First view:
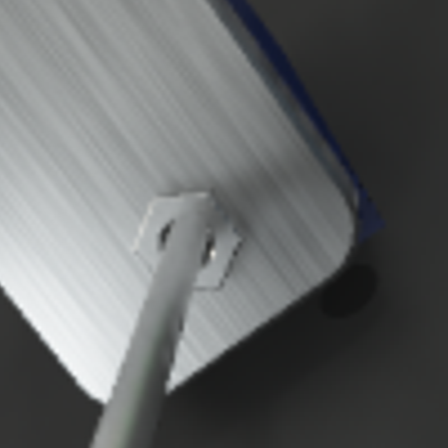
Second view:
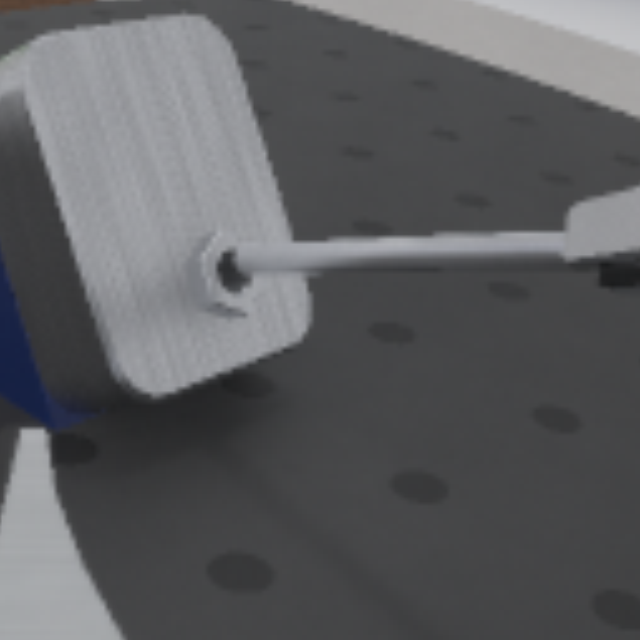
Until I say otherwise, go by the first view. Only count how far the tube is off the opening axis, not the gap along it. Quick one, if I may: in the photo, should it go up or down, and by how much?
Down, 2.8 mm

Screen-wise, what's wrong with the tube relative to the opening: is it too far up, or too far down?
It's too far up on the screen.

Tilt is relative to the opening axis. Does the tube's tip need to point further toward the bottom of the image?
Yes

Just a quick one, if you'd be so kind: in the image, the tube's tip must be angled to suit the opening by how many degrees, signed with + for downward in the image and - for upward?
+10°
